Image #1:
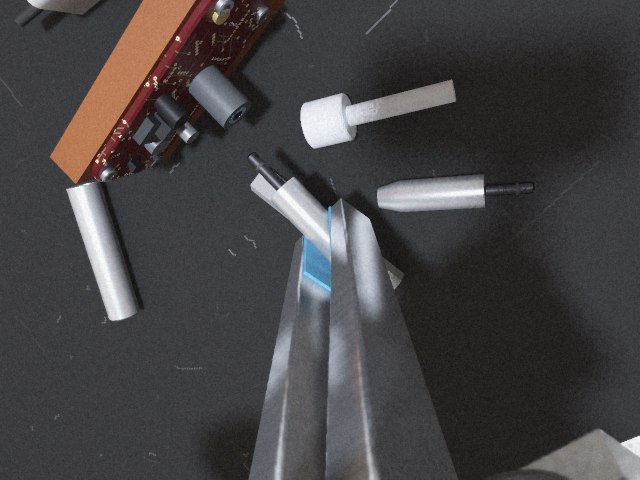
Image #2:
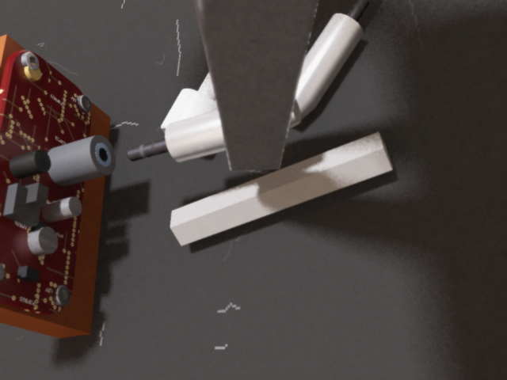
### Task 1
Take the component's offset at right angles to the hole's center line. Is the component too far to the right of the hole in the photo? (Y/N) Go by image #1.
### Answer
N
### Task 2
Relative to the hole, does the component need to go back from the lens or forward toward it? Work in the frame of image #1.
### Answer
Back from the lens, 0.9 mm.
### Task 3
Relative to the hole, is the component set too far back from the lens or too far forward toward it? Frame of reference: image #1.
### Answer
Too far forward toward the lens, 0.9 mm.
